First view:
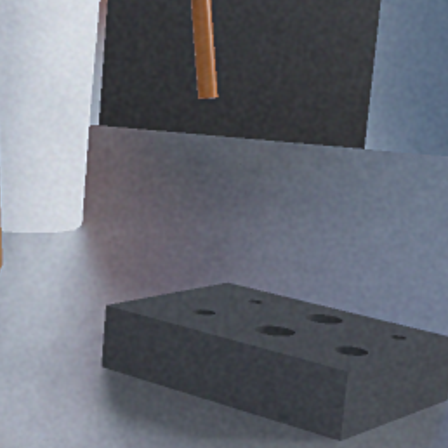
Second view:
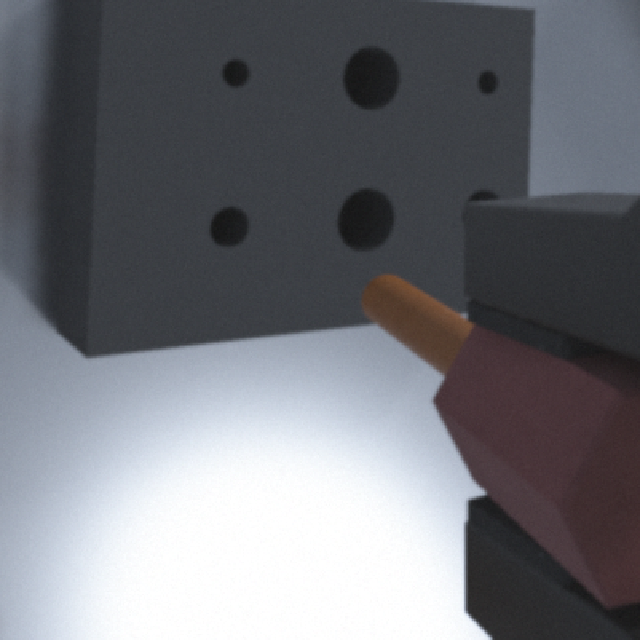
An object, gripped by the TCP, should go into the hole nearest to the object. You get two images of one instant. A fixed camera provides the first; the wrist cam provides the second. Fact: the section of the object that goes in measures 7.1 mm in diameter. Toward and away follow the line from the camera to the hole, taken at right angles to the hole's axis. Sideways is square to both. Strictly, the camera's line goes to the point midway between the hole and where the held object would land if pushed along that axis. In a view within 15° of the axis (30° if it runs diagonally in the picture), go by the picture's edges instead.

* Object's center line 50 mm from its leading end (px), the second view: (542, 407)
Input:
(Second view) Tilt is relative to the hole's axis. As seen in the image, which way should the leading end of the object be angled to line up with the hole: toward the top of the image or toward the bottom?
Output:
bottom
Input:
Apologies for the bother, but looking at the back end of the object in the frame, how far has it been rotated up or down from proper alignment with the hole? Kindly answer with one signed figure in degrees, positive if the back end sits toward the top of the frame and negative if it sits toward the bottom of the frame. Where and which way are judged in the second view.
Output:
-5.0°
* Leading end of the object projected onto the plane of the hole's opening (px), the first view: (189, 308)
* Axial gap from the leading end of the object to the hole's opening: 78.3 mm
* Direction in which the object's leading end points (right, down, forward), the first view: [0.07, 0.99, 0.10]
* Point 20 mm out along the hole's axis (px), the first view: (208, 259)
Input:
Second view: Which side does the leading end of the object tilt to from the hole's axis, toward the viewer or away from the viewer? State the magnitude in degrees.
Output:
Away, 9.5°
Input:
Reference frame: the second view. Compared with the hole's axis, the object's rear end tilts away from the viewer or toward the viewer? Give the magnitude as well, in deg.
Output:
Toward, 9.5°
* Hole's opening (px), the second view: (229, 227)
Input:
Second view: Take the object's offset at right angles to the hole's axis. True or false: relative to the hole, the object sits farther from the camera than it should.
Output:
False
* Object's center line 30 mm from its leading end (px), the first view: (201, 14)
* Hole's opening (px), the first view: (204, 312)
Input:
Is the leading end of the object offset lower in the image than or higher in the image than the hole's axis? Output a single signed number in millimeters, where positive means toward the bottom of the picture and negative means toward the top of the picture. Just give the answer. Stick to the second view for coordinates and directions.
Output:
2.4
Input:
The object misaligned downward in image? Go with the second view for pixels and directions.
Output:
Yes
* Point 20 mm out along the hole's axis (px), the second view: (268, 240)
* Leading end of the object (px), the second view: (385, 299)
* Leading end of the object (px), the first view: (207, 98)
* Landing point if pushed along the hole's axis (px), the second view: (196, 228)
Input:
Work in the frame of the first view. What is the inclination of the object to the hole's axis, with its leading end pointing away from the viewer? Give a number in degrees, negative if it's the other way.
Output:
-5.6
